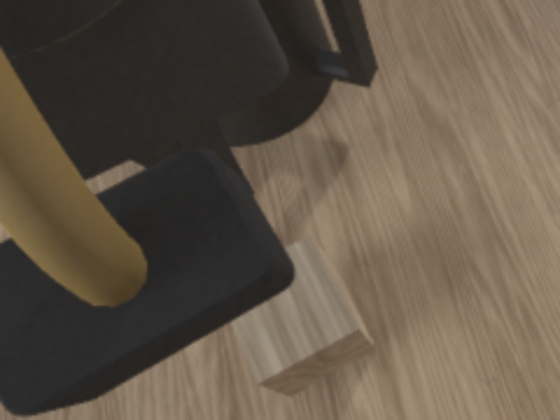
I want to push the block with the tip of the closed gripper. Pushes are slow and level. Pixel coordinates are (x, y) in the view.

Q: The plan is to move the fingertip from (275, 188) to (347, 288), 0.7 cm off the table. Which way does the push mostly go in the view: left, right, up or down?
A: down

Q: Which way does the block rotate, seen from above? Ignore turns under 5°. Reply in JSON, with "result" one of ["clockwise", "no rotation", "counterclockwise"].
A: {"result": "clockwise"}
